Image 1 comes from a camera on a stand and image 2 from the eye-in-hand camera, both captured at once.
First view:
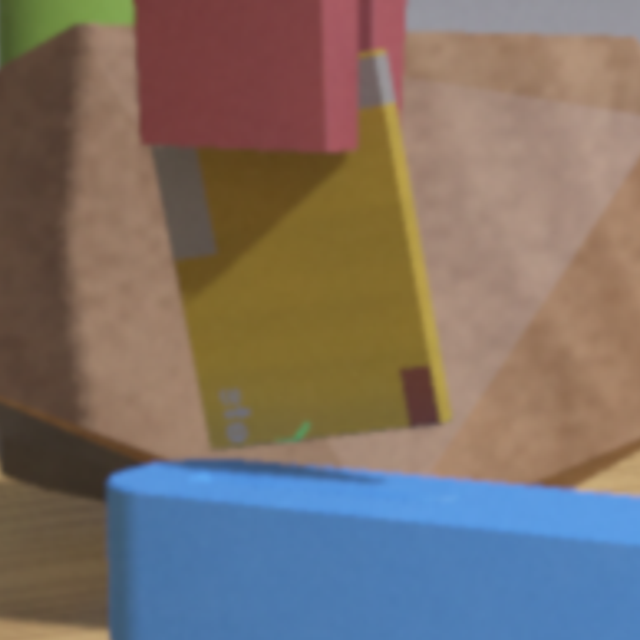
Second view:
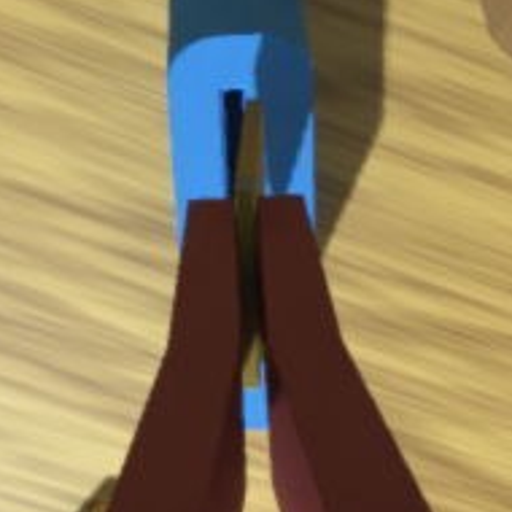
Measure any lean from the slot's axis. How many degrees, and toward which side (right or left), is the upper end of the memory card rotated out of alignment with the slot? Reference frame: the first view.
11° to the left

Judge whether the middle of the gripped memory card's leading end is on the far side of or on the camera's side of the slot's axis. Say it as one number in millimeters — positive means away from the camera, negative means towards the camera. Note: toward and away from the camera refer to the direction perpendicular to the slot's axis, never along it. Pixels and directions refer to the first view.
2.4

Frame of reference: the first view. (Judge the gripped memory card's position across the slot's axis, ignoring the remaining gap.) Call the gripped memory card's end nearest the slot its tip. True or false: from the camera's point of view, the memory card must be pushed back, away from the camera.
False
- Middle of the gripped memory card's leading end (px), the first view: (329, 436)
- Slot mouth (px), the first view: (320, 488)
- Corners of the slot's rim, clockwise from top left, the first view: (195, 478), (210, 474), (449, 497), (436, 502)
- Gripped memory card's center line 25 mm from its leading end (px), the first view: (275, 154)
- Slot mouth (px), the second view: (236, 175)
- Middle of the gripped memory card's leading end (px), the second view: (257, 187)
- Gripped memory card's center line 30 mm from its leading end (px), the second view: (248, 285)
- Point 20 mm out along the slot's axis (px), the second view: (241, 260)
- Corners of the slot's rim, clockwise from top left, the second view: (223, 92), (243, 91), (249, 253), (230, 254)
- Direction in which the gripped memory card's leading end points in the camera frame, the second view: [0.08, -0.45, 0.89]
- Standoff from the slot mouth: 4.2 mm
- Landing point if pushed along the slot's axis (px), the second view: (256, 171)
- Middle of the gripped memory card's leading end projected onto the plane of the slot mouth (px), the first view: (329, 483)

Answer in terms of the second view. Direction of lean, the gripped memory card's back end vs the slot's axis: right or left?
Left
